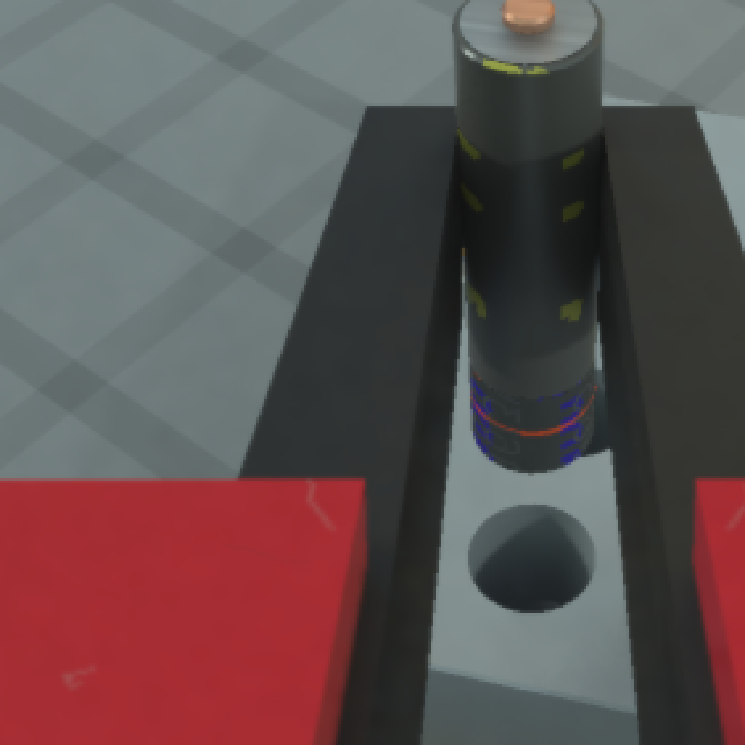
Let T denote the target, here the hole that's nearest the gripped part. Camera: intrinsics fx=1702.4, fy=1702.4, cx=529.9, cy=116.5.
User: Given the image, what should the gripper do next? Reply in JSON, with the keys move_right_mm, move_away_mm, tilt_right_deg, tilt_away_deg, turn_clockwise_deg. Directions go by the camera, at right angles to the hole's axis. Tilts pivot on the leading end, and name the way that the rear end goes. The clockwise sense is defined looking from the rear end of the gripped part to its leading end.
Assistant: {"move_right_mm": -0.1, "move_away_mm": 0.5, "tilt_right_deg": 0, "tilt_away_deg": 0, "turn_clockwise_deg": 0}
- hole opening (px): [531, 557]
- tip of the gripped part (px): [532, 426]
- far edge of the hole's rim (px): [531, 503]
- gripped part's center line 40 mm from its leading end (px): [528, 65]
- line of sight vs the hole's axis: 35°
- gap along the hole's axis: 19.7 mm
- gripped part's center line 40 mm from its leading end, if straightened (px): [533, 63]
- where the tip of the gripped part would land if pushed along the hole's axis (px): [532, 561]
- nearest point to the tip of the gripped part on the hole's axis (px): [531, 421]
